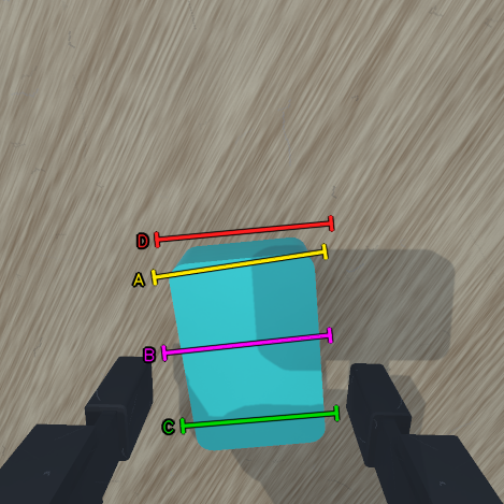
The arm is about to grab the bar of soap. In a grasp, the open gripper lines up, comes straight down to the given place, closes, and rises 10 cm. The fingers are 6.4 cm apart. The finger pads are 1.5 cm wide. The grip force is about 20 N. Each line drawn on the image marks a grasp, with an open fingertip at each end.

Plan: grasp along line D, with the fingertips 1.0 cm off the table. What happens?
A finger catches its edge, and pushes it aside.
